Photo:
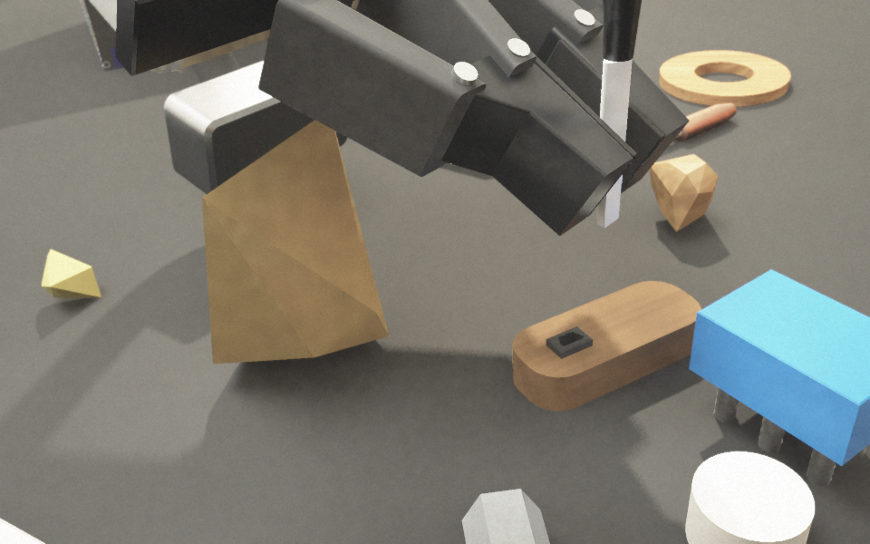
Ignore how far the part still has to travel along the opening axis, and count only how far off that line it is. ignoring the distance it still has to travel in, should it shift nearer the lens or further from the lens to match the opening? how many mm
further from the lens, 4.6 mm
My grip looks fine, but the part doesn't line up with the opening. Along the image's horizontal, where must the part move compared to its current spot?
To the left of it.
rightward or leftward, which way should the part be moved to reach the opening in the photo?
leftward
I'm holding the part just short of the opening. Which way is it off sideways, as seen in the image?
Right.
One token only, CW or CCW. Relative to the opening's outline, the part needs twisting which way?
CW
